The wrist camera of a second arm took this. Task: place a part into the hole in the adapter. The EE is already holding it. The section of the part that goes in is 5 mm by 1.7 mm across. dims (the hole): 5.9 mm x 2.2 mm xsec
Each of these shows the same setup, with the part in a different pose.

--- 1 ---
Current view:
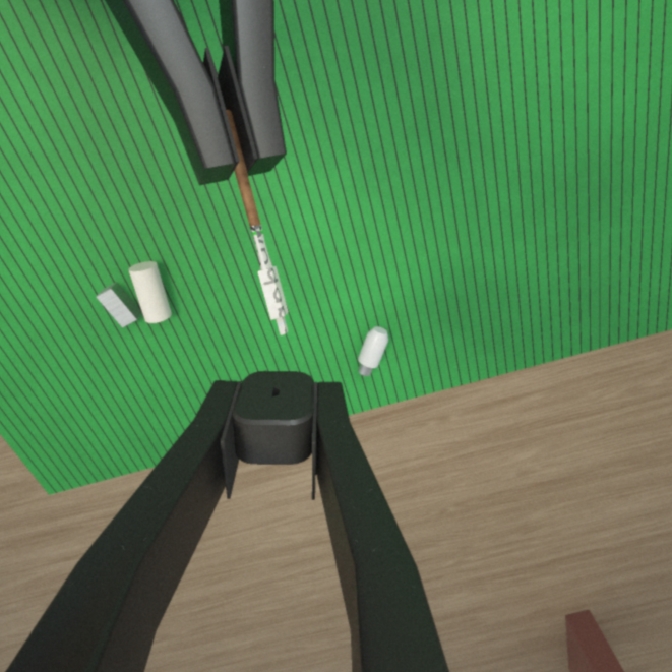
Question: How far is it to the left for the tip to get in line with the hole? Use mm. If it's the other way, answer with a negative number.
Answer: +3.2
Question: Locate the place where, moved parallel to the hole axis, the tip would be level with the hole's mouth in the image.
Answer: (285, 394)
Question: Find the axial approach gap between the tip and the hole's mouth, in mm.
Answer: 22.5 mm

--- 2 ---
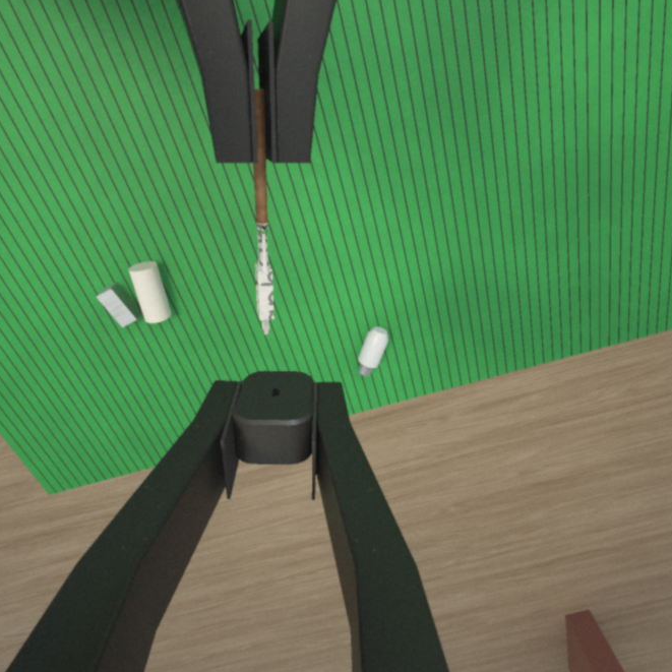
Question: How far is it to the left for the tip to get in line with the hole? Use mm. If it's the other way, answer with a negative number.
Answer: -2.5
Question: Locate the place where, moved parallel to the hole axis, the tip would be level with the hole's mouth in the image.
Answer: (268, 396)
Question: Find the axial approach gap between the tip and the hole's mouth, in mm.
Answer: 23.6 mm
